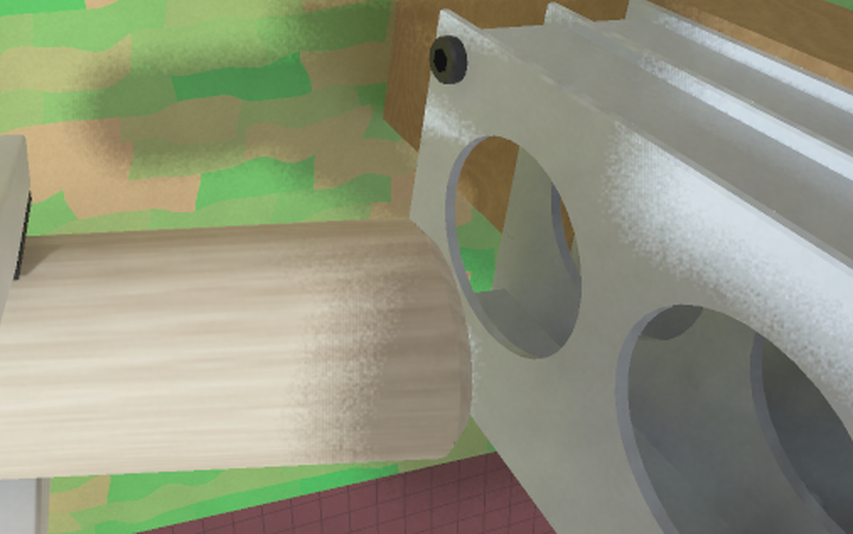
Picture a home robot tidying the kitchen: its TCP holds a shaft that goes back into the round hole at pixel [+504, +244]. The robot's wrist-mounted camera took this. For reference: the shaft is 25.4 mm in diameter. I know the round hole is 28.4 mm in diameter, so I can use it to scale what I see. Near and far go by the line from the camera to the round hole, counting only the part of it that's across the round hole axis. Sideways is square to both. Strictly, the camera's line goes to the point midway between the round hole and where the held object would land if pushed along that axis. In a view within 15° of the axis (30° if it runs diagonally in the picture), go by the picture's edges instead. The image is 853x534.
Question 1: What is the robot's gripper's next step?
Swing the shaft's back end 4° toward the bottom of the picture and 10° to the near side, pivoting on its tip. Shift the shaft 9 mm toward the top of the picture and 10 mm to the far side. Then guide it straight in.
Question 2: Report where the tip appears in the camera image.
[434, 331]
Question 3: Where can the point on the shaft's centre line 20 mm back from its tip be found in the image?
[256, 340]
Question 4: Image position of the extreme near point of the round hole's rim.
[573, 230]
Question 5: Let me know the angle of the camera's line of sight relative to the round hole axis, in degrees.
58
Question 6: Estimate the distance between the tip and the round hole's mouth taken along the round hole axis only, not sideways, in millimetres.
18
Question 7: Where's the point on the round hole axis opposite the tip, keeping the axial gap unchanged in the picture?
[377, 259]
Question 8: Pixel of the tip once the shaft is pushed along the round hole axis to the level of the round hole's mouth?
[575, 312]
